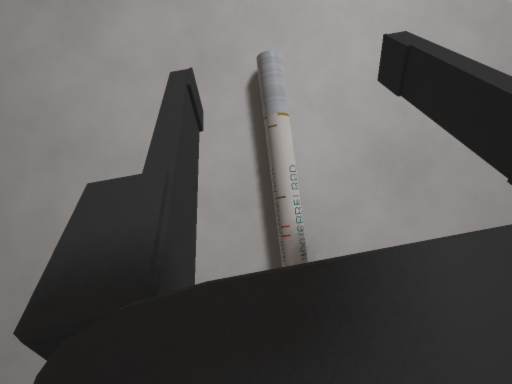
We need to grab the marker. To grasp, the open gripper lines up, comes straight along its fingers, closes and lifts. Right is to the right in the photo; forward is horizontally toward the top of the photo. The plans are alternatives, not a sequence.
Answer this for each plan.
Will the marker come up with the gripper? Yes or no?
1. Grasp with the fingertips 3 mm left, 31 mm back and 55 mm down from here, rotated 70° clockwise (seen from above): No
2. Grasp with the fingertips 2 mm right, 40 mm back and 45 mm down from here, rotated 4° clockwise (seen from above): No
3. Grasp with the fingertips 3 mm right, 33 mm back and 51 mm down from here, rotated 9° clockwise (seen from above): Yes
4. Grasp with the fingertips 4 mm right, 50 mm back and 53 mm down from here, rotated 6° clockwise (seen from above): Yes
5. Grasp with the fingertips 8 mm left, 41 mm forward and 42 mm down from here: No
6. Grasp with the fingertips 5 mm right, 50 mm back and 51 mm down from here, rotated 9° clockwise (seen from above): Yes
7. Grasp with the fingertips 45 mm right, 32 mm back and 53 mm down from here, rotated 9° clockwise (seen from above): No
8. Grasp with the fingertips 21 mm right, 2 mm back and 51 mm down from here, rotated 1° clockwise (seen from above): Yes
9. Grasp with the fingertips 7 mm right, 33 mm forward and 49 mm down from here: Yes
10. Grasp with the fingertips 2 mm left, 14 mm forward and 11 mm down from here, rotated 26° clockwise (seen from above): No
